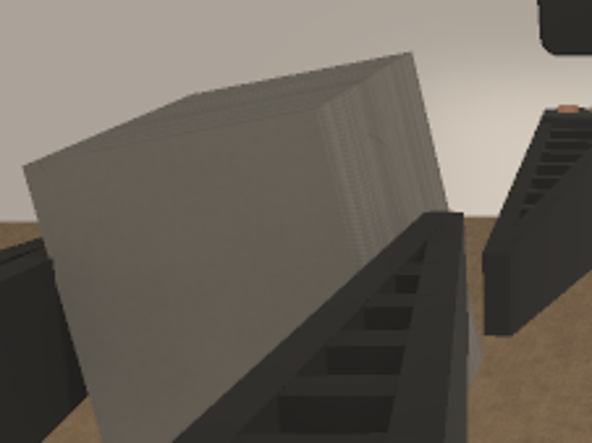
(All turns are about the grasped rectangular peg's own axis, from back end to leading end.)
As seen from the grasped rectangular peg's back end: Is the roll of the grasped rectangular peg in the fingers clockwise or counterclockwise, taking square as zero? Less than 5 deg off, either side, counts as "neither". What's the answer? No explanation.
Counterclockwise

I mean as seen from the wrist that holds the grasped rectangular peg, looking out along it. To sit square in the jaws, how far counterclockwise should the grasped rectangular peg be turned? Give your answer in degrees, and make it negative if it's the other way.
-10
